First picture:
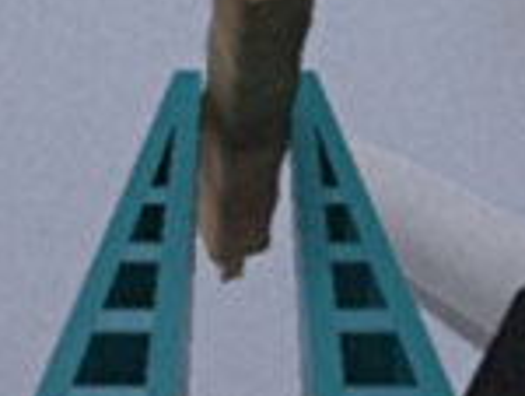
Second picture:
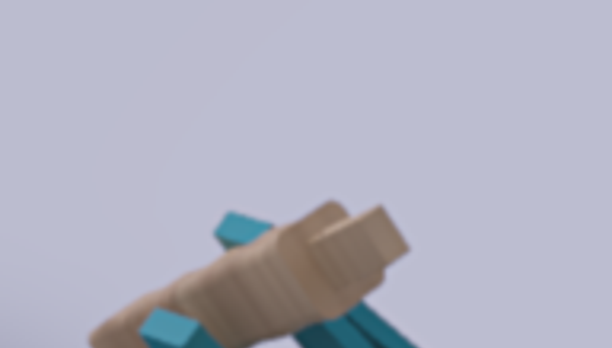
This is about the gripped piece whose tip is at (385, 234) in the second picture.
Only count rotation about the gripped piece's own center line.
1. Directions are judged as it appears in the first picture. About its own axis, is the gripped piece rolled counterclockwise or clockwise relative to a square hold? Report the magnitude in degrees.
18 deg counterclockwise
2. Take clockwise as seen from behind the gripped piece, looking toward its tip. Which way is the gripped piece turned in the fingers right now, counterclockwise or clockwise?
counterclockwise
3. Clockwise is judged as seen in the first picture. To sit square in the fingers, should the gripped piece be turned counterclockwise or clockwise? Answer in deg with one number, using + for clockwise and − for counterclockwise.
18
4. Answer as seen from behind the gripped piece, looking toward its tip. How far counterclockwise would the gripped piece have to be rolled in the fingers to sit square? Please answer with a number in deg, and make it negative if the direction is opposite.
-18
